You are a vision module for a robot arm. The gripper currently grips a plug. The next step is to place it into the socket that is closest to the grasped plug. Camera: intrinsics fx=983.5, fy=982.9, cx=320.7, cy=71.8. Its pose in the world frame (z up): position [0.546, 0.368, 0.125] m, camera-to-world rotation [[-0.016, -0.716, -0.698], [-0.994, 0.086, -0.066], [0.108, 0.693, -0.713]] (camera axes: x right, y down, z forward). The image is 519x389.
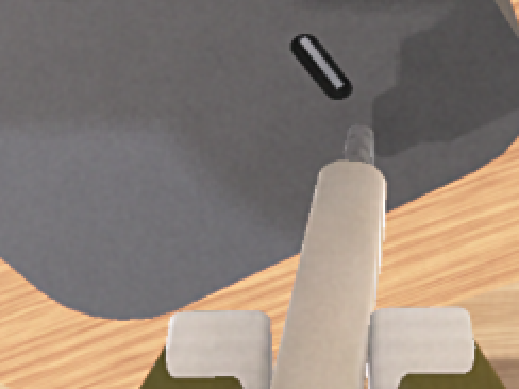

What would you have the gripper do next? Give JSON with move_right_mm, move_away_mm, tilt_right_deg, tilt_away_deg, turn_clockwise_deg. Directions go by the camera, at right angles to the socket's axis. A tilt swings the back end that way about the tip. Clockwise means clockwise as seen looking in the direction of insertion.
{"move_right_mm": -3.3, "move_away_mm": -8.6, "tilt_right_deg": 9, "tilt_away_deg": 3, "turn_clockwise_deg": -32}
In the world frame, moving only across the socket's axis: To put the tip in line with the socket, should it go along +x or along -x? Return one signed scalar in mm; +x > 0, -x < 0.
8
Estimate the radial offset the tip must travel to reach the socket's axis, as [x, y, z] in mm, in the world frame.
[8.4, 3.4, -1.6]
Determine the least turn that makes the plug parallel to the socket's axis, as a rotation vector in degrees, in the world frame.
[9, -3, -1]
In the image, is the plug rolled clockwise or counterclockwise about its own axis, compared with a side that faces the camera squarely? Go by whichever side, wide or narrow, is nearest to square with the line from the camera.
Counterclockwise
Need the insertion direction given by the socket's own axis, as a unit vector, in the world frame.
[-0.15, -0.09, -0.98]
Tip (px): [360, 157]
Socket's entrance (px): [321, 67]
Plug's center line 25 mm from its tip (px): [325, 356]
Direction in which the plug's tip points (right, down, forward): [0.14, -0.53, 0.83]
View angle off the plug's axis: 38°
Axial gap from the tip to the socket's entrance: 3 mm
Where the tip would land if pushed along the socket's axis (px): [359, 136]
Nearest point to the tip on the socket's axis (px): [322, 87]
